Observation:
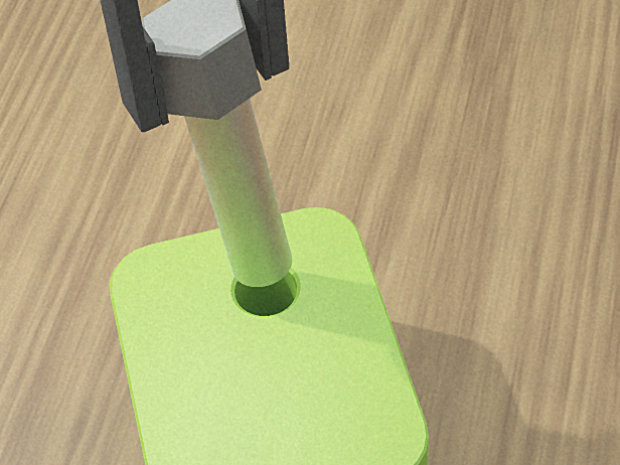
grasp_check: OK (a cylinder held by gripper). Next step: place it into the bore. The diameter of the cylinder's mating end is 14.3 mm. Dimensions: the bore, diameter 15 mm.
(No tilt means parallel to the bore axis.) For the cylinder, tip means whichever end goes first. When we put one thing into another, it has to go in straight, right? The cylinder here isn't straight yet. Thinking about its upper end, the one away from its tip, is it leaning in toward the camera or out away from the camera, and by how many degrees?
Out away from the camera, 7 degrees.
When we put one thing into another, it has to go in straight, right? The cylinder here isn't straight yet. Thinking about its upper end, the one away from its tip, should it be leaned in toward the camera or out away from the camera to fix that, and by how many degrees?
In toward the camera, 7 degrees.
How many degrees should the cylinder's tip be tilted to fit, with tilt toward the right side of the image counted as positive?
-6°
